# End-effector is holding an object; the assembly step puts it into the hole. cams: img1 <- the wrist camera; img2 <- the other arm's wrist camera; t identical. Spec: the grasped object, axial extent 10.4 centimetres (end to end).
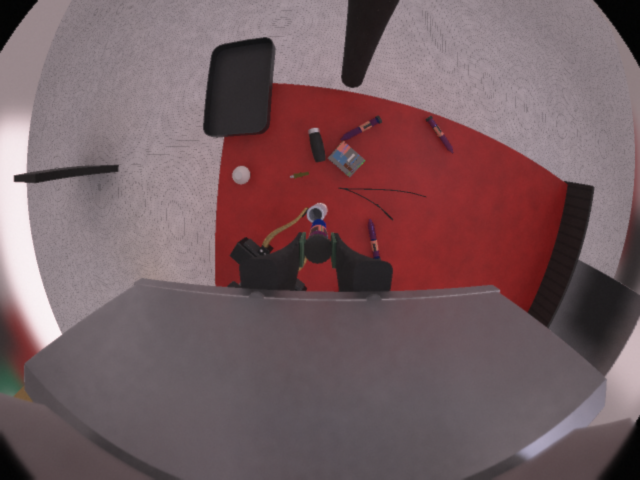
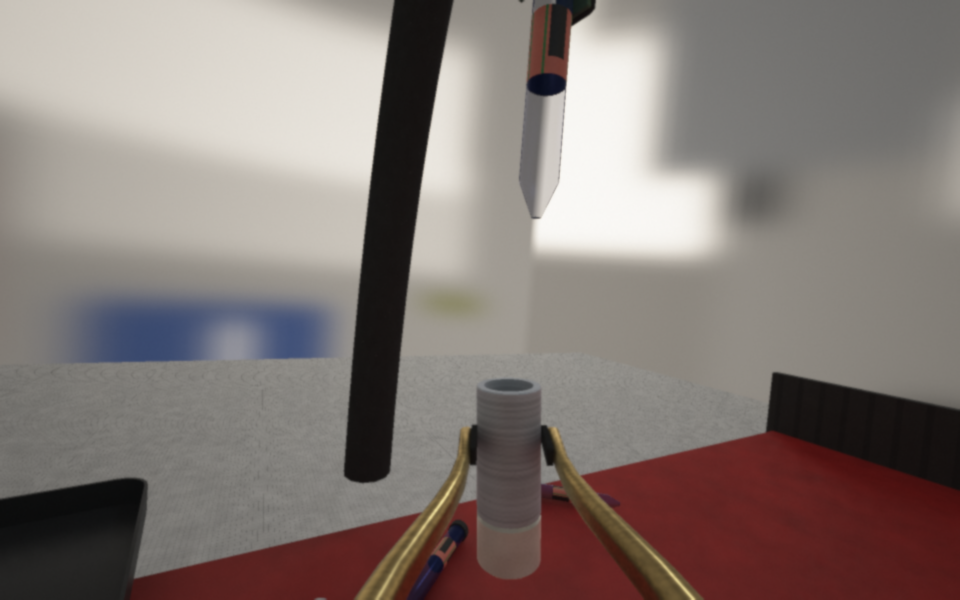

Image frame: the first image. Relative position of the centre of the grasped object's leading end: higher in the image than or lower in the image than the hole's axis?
Lower

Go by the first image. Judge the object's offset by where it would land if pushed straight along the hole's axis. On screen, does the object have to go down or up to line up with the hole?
Up

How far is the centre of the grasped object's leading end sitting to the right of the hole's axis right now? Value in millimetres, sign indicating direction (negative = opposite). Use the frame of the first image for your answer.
11.6

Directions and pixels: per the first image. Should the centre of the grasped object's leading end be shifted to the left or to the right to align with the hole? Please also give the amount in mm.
Left, 11.6 mm

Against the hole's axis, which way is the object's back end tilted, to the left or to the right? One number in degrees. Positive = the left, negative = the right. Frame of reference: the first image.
-6
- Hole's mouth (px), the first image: (315, 214)
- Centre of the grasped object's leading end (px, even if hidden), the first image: (318, 224)
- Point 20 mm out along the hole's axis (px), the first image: (313, 216)
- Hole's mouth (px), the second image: (508, 384)
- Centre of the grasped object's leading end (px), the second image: (536, 217)
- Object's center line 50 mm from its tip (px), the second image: (546, 89)
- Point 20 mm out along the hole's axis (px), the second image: (508, 331)
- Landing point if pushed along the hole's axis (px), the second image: (535, 381)
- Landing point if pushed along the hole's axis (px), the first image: (323, 216)
